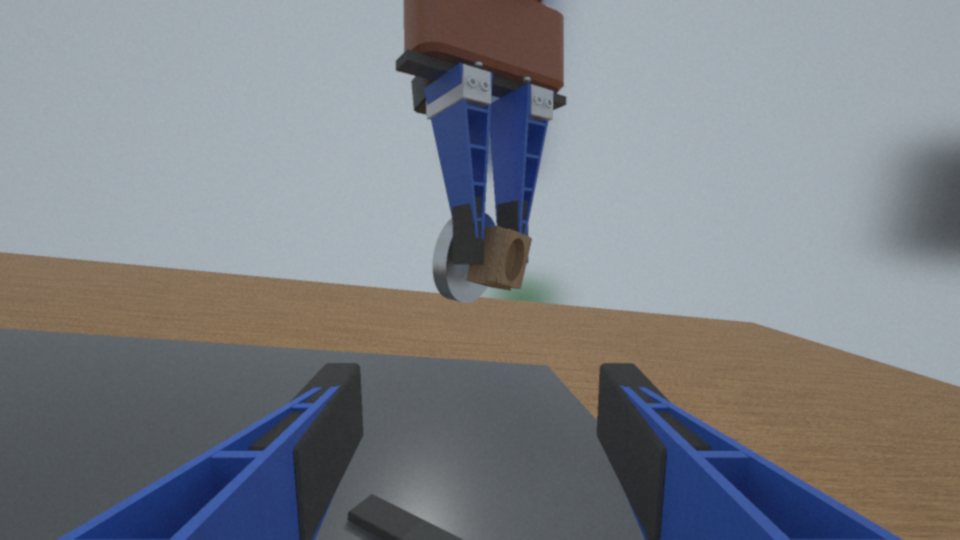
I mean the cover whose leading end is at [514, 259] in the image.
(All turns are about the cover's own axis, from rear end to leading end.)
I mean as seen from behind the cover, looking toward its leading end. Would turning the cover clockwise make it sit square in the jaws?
yes
